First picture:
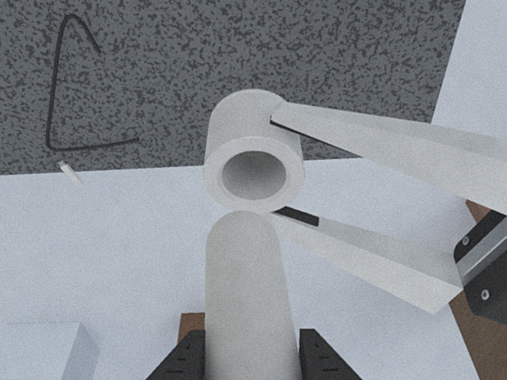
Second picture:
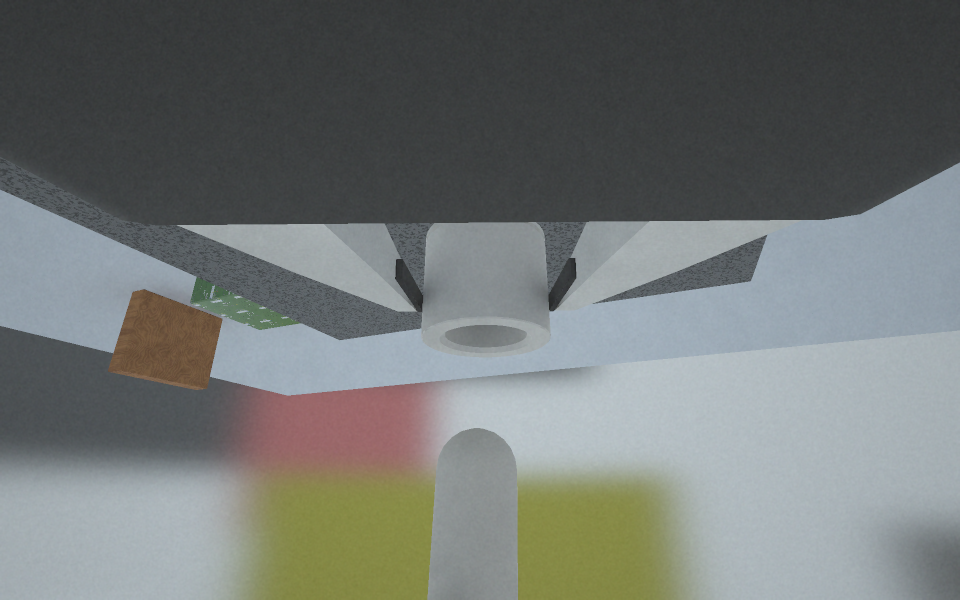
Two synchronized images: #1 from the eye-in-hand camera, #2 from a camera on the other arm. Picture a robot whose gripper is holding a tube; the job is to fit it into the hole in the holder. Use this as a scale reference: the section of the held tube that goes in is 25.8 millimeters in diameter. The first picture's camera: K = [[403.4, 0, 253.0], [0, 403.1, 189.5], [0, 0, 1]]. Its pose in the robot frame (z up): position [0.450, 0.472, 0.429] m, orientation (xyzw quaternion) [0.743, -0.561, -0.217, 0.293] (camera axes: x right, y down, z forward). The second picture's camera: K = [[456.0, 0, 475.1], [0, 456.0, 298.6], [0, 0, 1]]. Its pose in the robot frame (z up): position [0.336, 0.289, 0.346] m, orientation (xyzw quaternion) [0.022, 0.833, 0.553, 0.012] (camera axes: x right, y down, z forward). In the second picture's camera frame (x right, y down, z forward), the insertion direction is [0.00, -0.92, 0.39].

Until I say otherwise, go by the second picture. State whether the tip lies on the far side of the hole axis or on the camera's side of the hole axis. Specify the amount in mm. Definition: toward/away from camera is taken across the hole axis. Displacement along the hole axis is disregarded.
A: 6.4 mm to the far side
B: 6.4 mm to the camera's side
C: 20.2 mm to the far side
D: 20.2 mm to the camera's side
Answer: A
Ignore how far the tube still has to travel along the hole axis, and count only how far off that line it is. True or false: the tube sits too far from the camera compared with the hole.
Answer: True
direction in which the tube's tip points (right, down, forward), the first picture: [-0.08, -0.67, 0.74]
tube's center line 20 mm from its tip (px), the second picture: (475, 495)
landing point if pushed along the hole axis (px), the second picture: (478, 345)
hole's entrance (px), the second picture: (485, 340)
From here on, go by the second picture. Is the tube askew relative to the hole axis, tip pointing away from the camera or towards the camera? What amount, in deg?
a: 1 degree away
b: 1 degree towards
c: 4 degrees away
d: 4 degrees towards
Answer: c
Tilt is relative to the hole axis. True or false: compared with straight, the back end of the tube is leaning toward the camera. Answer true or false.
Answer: true
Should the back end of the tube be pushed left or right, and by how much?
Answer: Right, 2°
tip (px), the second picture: (477, 429)
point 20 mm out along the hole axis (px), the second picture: (486, 398)
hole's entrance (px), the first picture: (253, 179)
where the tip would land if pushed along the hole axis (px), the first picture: (241, 171)
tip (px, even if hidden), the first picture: (240, 221)
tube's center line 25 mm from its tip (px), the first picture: (245, 276)
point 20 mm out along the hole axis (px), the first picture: (254, 212)
